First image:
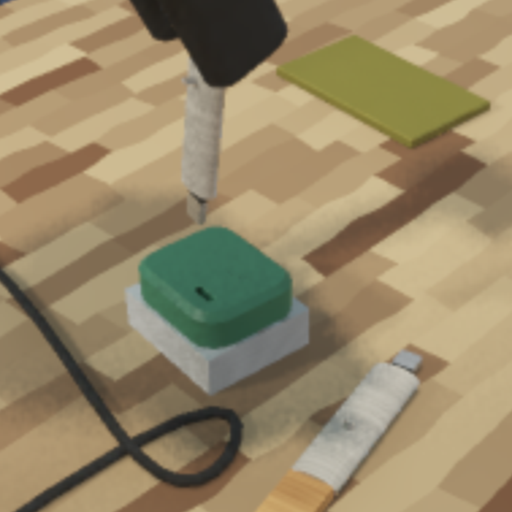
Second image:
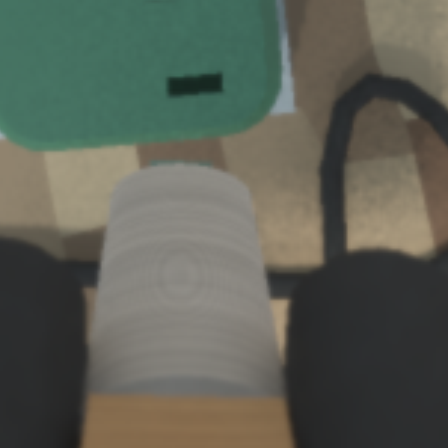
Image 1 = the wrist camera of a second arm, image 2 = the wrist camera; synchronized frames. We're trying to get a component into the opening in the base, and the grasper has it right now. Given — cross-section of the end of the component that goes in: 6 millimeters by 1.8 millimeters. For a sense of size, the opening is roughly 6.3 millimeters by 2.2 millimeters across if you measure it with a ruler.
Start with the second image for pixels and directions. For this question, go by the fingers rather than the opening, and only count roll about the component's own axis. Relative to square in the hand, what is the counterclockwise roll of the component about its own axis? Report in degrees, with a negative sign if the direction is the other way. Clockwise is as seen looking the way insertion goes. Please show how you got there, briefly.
Across its tip, its midline runs from (153, 169) to (207, 170)
Square in the fingers, that would run from (153, 169) to (207, 170)
So it's rolled about 0°
Answer: 0
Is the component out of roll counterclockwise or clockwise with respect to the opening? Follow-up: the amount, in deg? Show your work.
Across its tip, its midline runs from (153, 169) to (207, 170)
Matched to the opening, that would run from (153, 172) to (207, 166)
So it's rolled about 7° clockwise
Answer: Clockwise, 7 degrees
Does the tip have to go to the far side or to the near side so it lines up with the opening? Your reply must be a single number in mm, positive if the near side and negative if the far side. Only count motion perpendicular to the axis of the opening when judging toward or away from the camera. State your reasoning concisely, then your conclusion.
The second image: tip at (180, 169), opening at (195, 85)
The first image: tip at (195, 218), opening at (204, 293)
Let g be the gap along the axis, d the offset away from the second image's camera, and s the offset to the right in the second image
s ≈ -1.1 mm
In the second image it looks 7.9 mm out along the axis: 0.34 g + 0.94 d + 0.01 s = 7.9
In the first image it looks 17.7 mm out along the axis: 0.79 g - 0.26 d - 0.55 s = 17.7
Solving: g = 21.8 mm, d = 0.5 mm
Answer: 0.5
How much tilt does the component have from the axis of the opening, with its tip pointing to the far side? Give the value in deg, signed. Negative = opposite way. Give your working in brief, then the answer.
If it were straight, the component would be seen about 23° from end-on
It's seen about 16° from end-on
Its back end leans 23 - 16 = 7° to the near side, so its tip points to the far side
Answer: 7
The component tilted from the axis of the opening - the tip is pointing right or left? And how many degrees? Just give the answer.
Left, 1 degree
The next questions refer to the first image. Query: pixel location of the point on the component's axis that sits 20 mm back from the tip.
(201, 141)
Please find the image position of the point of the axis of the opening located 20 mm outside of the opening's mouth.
(200, 226)
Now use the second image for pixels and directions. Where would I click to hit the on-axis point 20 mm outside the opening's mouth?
(192, 157)
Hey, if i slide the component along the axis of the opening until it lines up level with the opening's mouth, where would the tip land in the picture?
(185, 89)
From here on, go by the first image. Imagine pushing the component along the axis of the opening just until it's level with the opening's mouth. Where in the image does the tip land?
(200, 292)
